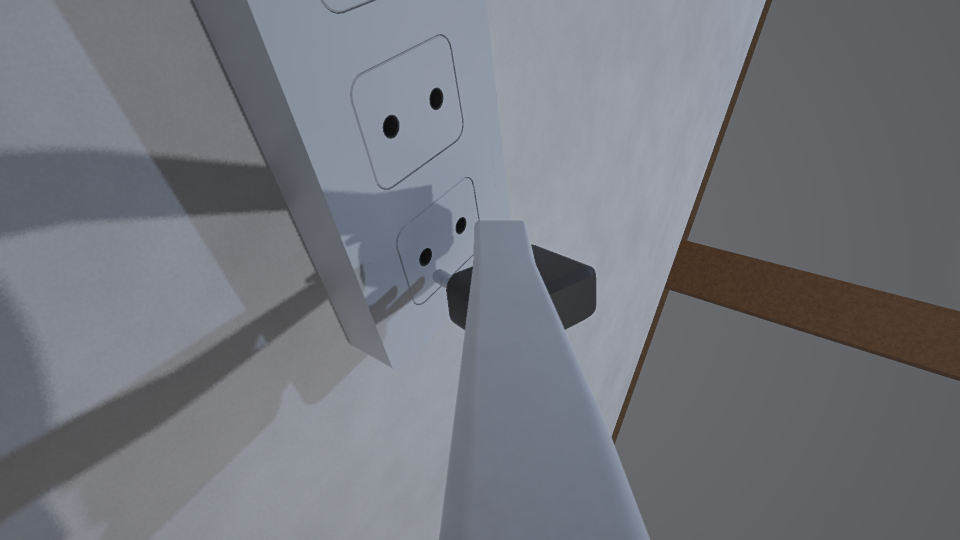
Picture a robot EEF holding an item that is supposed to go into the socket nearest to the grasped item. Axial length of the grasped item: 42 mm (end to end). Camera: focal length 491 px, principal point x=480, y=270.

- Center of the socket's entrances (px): x=444, y=240
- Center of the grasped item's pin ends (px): x=463, y=265
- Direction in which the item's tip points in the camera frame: [-0.59, -0.29, 0.75]
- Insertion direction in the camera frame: [-0.81, -0.30, 0.51]
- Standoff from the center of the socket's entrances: 11.8 mm
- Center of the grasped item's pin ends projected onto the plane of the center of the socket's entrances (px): x=434, y=255
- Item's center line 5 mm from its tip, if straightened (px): x=475, y=270
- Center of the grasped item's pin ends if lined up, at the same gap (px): x=472, y=250
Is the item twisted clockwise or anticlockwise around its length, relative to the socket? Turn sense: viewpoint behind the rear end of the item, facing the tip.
Clockwise
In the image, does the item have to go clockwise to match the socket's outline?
No.
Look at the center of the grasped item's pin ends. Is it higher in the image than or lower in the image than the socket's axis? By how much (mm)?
5.6 mm lower
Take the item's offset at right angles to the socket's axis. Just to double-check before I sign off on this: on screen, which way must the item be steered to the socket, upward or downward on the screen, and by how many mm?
Upward, 5.6 mm
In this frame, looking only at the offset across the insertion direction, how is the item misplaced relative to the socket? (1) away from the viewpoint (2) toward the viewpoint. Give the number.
2
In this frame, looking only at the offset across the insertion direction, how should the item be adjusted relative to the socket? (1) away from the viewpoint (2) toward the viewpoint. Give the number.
1
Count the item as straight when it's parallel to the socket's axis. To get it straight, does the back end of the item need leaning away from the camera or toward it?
Away from the camera
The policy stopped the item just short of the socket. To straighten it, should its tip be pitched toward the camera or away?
Its tip should be pitched toward the camera.
